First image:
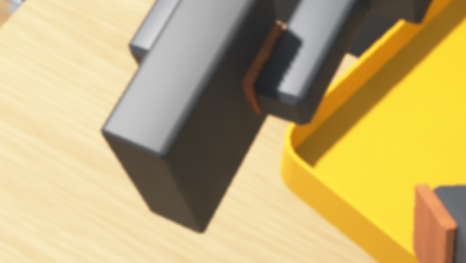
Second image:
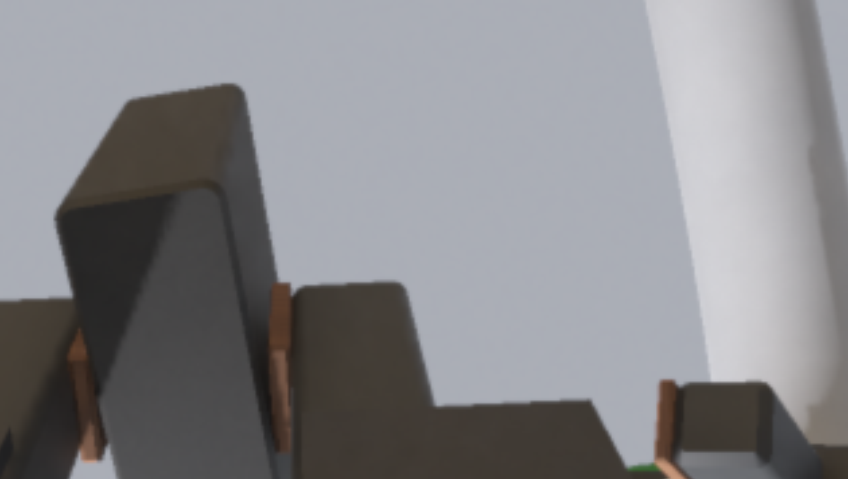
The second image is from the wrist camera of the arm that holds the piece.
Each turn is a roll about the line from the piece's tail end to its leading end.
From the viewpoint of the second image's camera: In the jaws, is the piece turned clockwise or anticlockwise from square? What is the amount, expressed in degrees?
anticlockwise, 6.0 deg

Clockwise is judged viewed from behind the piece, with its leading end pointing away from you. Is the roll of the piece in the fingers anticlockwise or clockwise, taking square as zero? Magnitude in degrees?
anticlockwise, 6.0 deg

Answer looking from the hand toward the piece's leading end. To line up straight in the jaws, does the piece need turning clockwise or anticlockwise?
clockwise

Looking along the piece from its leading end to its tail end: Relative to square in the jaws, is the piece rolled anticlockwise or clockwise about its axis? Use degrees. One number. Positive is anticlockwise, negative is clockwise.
-6.0

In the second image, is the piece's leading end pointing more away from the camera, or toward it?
away
